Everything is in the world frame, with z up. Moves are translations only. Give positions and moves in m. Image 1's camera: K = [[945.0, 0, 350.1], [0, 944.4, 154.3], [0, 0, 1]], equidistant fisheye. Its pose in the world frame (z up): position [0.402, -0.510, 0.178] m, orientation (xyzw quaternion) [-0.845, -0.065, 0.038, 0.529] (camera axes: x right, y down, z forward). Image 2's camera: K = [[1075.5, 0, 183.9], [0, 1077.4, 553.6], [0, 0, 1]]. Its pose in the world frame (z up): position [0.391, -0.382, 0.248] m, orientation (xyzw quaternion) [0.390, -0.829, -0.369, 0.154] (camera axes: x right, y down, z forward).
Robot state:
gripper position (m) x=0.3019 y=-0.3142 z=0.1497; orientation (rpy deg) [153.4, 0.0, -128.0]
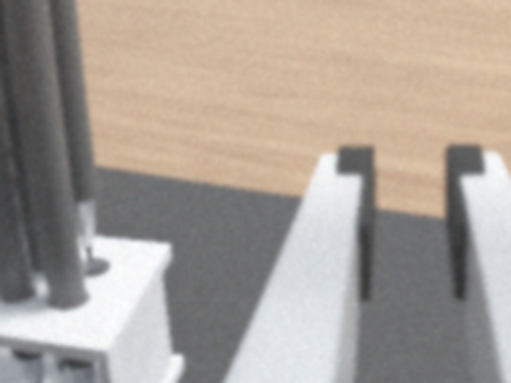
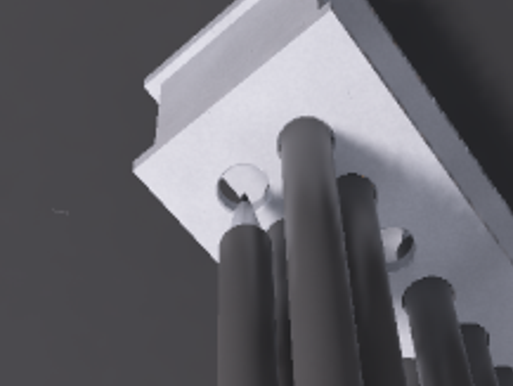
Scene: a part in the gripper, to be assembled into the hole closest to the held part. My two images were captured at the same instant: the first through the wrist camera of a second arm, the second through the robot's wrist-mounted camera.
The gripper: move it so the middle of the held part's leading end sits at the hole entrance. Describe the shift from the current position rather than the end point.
x=-0.0002 y=0.0001 z=-0.0025
